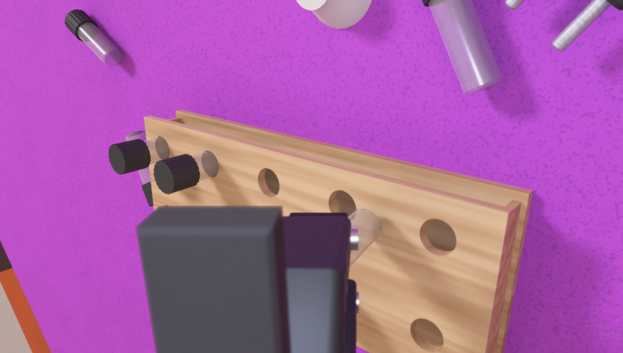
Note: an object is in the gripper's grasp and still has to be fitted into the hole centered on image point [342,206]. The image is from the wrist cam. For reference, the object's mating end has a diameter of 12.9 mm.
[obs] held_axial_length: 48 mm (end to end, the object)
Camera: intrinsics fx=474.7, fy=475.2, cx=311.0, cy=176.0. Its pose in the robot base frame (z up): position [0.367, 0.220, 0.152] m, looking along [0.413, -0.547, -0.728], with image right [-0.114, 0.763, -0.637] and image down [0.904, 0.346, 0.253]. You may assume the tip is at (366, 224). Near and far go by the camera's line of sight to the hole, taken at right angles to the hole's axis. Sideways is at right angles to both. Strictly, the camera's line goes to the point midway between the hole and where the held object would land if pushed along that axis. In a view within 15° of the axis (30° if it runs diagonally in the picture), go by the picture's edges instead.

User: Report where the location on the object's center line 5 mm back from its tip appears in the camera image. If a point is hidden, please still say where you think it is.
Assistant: (360, 229)
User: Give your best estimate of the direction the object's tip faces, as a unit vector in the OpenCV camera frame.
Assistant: [0.48, -0.28, 0.83]
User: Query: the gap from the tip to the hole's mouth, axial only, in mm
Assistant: 5 mm
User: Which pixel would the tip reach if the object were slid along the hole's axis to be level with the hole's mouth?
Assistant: (372, 220)
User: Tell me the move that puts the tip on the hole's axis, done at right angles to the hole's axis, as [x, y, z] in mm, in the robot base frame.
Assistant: [0.3, -14.6, 0.0]
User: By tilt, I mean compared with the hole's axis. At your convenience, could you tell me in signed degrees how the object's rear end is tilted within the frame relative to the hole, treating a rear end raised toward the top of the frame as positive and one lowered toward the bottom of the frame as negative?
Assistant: -6°
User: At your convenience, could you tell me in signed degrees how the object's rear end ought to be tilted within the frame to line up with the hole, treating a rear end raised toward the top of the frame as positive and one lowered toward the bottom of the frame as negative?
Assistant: +6°
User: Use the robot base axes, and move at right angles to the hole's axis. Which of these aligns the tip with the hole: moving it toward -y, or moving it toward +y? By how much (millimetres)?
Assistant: -y, 15 mm
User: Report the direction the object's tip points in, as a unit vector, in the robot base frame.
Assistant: [0.03, -0.18, -0.98]
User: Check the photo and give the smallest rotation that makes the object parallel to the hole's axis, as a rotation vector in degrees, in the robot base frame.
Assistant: [11, 2, 0]
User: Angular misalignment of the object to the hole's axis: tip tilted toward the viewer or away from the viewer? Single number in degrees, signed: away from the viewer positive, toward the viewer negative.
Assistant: 9
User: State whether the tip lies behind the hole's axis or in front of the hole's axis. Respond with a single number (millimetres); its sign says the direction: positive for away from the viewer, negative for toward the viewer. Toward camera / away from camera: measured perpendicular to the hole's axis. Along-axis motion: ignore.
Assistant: -10
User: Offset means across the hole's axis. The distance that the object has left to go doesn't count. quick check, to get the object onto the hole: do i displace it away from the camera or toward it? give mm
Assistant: away from the camera, 10 mm
